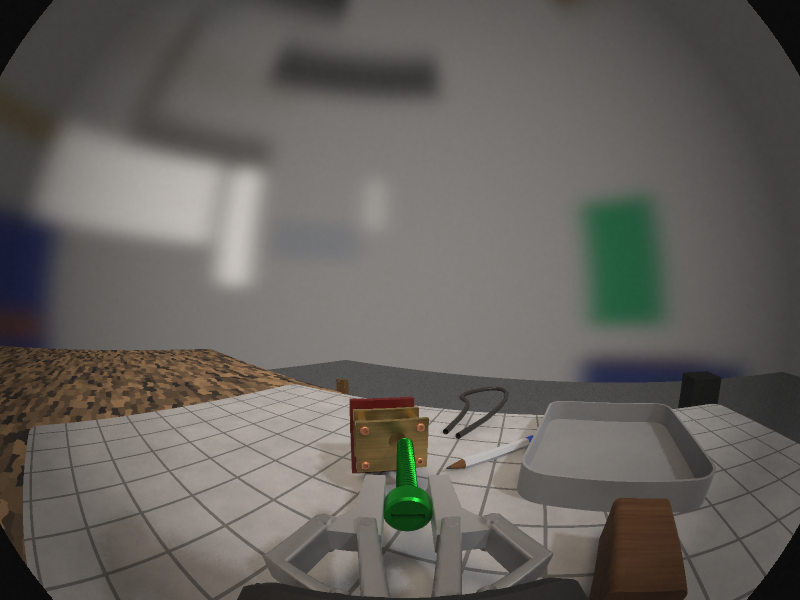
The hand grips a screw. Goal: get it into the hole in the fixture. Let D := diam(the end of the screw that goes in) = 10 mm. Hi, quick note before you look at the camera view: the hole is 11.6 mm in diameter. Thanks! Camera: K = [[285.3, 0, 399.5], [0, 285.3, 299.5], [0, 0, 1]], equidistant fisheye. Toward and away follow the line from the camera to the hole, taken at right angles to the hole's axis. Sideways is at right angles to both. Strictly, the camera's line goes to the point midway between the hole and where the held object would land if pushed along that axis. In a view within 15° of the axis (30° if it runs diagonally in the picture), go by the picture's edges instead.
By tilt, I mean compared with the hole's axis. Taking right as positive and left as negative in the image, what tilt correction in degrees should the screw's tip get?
-11°
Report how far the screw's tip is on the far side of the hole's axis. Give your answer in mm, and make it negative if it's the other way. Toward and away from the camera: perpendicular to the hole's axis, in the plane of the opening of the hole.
-0.4
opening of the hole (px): (397, 441)
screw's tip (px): (405, 444)
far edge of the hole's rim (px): (401, 447)
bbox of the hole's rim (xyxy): [388, 432, 406, 448]
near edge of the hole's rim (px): (393, 434)
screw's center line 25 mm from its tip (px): (406, 464)
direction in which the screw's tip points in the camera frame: [0.00, 0.05, 1.00]
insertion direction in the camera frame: [-0.21, 0.05, 0.98]
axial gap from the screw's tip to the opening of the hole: 9.5 mm
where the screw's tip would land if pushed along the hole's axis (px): (401, 438)
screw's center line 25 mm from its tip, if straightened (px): (416, 463)
